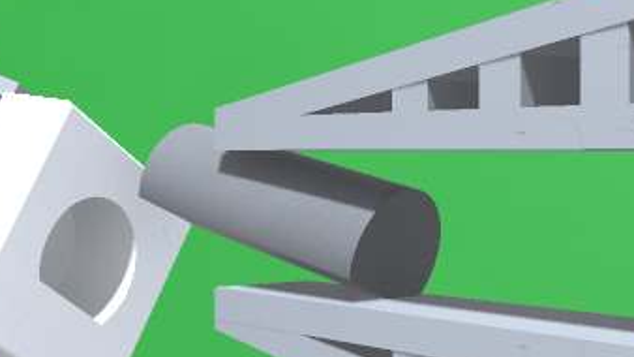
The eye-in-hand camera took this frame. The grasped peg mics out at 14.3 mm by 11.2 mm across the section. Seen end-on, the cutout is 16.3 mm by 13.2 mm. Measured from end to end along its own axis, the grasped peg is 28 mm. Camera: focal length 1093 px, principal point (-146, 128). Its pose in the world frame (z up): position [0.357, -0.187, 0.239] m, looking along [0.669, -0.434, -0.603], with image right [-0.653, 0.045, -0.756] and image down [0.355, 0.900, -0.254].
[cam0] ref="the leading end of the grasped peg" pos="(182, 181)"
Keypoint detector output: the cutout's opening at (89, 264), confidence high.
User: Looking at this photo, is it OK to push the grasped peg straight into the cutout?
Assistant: No. Tilt the grasped peg's tail end 7° up in the image, pivoting on its tip. Roll it 10° clockwise, as seen from its tail end. Move the grasped peg 12.3 mm down in the image and 8.5 mm toward the camera. Then slide it straight in.
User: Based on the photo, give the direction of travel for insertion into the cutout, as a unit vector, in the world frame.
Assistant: [0.87, -0.48, -0.04]
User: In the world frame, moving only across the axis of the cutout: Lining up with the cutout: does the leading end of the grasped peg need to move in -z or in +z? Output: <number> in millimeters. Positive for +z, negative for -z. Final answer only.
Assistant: 7.8
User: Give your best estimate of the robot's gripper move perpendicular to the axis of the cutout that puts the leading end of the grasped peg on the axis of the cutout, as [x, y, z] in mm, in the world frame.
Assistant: [6.5, 11.0, 7.8]
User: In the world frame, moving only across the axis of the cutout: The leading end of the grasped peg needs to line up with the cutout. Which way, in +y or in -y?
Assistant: +y
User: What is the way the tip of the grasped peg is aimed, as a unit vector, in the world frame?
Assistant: [0.80, -0.59, -0.06]
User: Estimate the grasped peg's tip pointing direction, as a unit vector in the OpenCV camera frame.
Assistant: [-0.50, -0.23, 0.83]
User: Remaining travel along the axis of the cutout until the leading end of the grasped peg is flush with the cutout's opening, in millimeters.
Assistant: 3.8 mm
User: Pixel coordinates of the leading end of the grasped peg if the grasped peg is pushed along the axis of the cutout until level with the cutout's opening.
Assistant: (157, 176)
